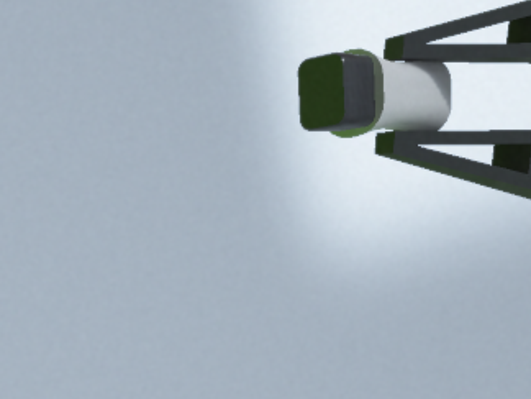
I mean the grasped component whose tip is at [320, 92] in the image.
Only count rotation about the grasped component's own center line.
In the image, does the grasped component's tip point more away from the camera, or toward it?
toward
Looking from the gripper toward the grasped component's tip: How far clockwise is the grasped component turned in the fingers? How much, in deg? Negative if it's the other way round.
7
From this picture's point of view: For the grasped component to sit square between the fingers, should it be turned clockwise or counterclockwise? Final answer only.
clockwise
